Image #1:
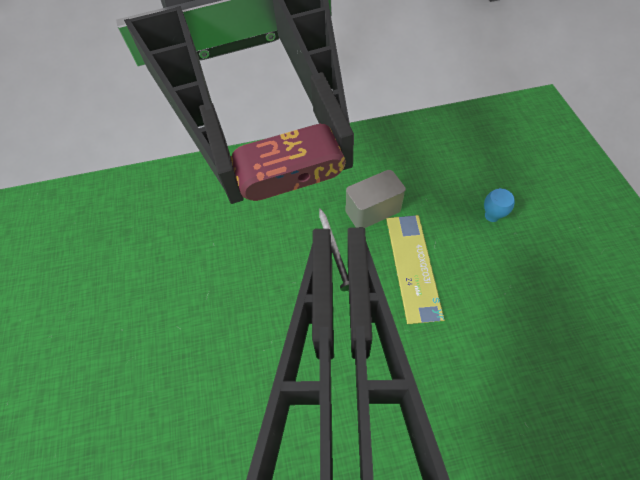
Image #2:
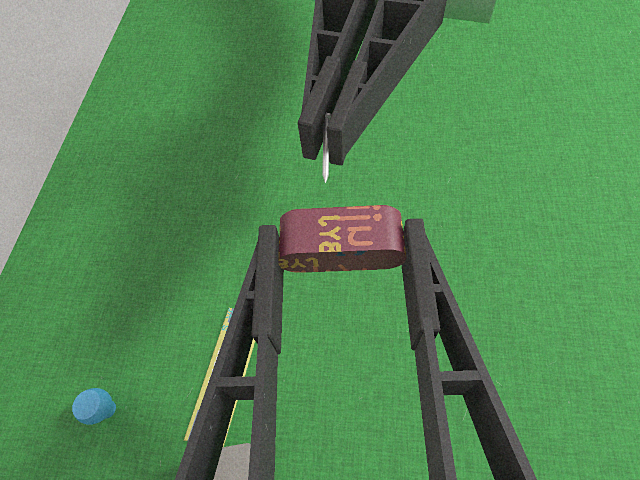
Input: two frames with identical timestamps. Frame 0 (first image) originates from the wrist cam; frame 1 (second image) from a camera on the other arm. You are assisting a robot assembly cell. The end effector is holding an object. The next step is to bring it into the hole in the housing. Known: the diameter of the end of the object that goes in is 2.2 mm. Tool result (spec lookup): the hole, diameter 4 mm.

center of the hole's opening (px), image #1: (303, 177)
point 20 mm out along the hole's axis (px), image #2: (328, 166)
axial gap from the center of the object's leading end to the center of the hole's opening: 0.0137 m
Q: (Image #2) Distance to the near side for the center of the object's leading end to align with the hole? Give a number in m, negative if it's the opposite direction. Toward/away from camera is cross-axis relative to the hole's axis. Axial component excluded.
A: 0.0006
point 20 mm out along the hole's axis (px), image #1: (322, 224)
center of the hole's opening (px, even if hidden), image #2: (329, 216)
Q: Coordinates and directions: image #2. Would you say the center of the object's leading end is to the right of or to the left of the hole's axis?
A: left
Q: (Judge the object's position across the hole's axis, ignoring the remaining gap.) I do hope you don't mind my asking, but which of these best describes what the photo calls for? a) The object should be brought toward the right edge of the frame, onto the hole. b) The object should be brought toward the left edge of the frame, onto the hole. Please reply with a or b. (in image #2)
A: a
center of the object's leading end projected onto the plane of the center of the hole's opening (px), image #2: (326, 217)
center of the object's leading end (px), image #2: (325, 182)
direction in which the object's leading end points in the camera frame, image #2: [-0.02, 0.87, -0.49]
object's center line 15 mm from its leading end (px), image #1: (333, 246)
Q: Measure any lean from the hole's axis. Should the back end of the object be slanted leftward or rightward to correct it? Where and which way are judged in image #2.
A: It should be slanted leftward.
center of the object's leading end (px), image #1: (319, 208)
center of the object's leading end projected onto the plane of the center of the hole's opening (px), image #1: (307, 177)
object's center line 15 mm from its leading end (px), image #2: (326, 148)
